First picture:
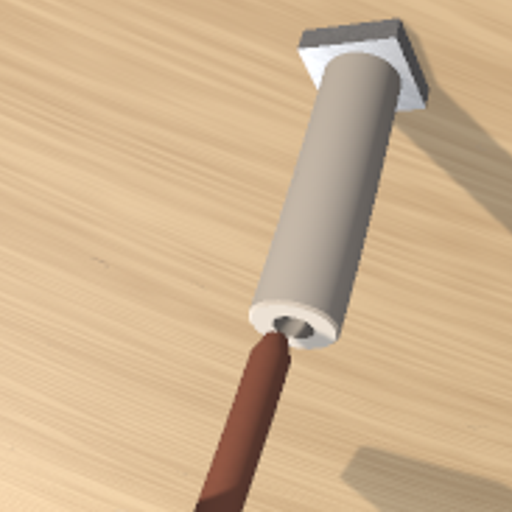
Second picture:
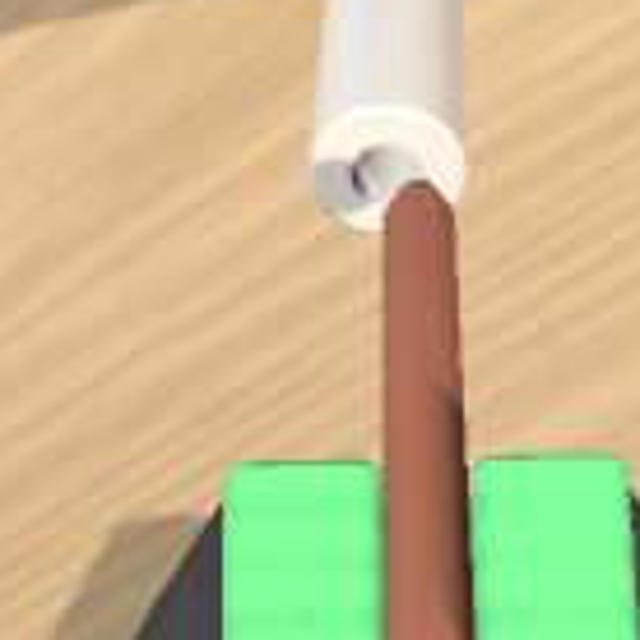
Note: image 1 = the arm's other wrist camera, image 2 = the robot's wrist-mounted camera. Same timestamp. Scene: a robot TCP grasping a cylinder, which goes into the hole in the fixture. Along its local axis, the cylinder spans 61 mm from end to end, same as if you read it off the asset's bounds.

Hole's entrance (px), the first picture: (293, 327)
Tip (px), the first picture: (277, 336)
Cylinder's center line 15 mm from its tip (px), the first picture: (238, 454)
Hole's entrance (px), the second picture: (387, 174)
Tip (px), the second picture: (418, 194)
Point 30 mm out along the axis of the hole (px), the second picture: (374, 490)
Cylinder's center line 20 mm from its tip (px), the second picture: (423, 400)
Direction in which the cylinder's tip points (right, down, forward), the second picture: [-0.03, -0.74, 0.67]
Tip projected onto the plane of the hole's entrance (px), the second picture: (418, 173)
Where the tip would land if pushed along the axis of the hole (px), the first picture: (282, 318)

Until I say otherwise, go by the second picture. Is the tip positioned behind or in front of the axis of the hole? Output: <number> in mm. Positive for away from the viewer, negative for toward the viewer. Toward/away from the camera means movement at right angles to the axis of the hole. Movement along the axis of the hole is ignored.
-0.2

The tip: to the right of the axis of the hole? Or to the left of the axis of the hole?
Right

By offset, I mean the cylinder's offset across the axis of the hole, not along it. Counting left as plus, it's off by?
-2.1 mm
